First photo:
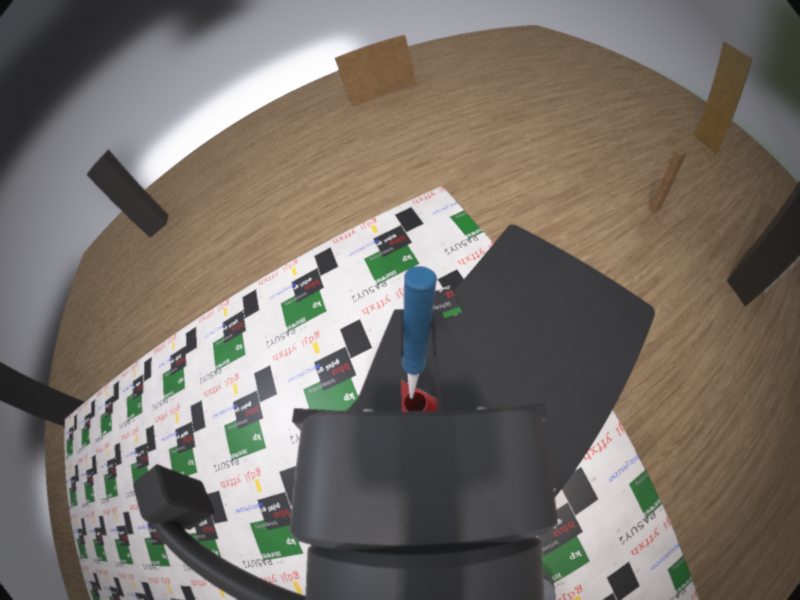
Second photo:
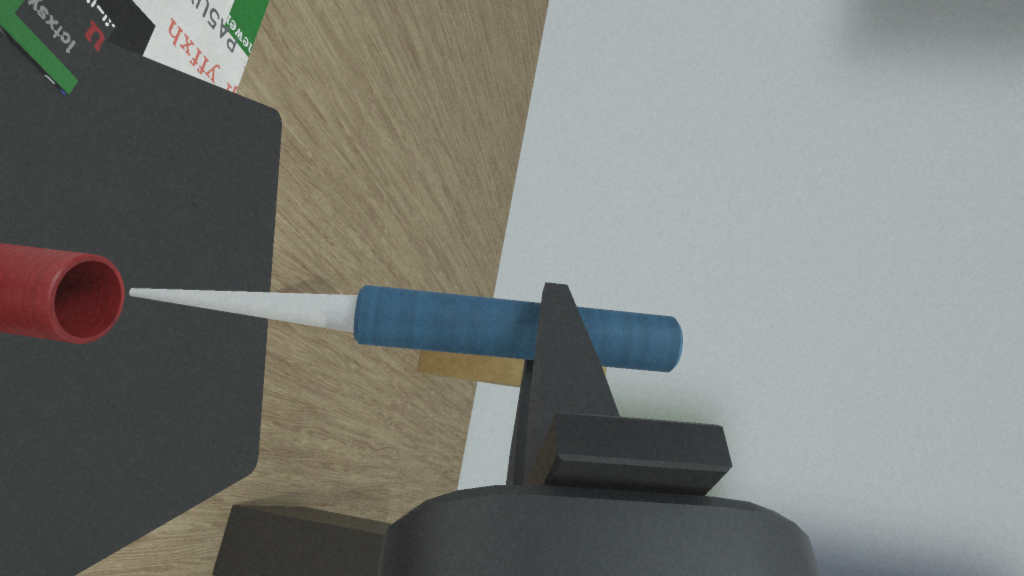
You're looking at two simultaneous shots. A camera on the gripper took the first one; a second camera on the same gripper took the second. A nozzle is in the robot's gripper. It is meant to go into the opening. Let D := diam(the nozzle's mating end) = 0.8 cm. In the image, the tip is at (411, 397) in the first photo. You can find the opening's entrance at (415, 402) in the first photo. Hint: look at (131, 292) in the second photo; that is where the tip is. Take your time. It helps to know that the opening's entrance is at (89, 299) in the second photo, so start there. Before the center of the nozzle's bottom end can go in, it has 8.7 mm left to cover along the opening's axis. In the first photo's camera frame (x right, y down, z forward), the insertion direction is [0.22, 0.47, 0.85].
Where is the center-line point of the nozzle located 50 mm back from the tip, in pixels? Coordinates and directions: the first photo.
(414, 361)
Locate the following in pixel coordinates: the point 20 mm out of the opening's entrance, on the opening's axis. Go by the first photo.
(409, 397)
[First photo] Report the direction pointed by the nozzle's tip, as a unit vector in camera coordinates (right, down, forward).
[0.00, 0.66, 0.75]
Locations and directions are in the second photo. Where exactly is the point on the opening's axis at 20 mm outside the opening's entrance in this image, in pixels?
(175, 310)
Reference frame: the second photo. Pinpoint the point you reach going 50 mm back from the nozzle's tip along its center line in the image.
(380, 316)
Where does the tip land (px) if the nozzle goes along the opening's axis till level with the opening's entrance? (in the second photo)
(94, 287)
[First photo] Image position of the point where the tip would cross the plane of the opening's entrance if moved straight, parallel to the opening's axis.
(413, 399)
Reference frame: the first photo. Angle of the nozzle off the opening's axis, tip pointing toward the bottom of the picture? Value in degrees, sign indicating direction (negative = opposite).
+12
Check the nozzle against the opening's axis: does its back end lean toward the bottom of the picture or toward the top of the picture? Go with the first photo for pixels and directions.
up
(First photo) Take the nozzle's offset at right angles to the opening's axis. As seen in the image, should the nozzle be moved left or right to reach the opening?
Right
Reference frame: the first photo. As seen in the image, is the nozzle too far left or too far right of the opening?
Too far left
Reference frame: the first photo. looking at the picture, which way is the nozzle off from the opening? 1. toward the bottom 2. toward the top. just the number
2
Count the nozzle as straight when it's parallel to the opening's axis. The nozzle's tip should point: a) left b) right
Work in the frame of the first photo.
b
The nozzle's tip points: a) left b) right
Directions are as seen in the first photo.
a
